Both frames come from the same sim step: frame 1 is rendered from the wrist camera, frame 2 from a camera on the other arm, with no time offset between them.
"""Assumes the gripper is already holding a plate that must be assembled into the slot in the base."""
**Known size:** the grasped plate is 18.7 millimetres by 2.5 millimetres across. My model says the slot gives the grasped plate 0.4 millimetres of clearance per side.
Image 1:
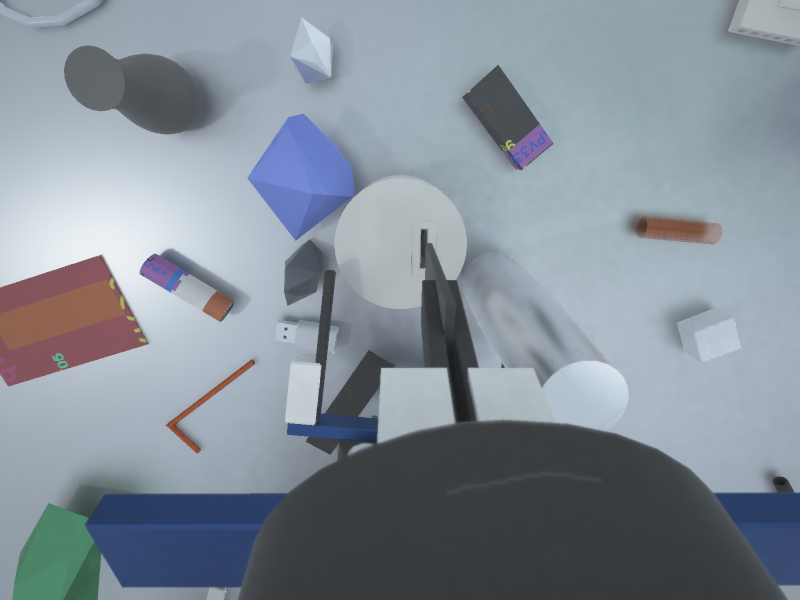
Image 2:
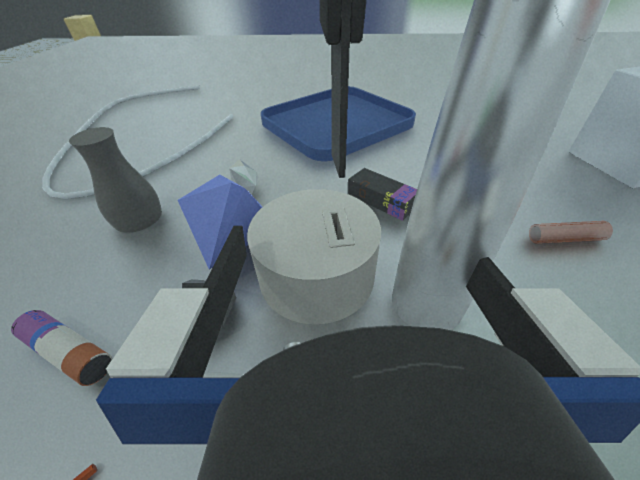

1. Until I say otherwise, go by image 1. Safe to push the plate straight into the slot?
Yes. It's lined up and straight, so slide it straight in.

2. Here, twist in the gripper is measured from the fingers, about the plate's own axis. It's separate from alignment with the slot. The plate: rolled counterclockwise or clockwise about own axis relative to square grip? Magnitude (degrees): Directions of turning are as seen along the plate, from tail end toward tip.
0 deg
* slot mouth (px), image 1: (423, 249)
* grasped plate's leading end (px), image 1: (428, 265)
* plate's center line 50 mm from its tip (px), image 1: (439, 304)
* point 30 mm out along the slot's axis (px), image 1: (428, 263)
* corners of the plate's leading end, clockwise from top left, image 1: (425, 243), (432, 243), (430, 286), (424, 286)
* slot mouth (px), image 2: (337, 224)
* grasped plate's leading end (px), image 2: (338, 165)
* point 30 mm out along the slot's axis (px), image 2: (338, 171)
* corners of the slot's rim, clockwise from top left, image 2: (330, 212), (337, 212), (344, 238), (337, 239)
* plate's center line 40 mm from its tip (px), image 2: (339, 56)
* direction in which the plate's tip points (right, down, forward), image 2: [0.03, 0.72, 0.70]
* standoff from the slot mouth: 32 mm
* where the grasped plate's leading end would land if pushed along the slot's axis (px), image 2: (337, 224)
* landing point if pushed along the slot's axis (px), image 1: (423, 249)

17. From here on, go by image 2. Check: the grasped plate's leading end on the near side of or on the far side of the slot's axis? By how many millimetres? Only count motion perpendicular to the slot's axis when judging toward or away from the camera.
0 mm
